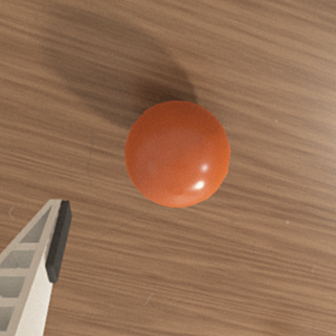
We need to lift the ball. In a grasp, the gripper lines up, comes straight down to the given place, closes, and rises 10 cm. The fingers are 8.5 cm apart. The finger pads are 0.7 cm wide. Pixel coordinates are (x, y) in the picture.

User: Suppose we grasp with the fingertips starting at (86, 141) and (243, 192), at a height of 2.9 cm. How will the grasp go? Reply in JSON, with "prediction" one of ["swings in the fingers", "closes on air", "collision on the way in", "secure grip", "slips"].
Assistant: {"prediction": "secure grip"}
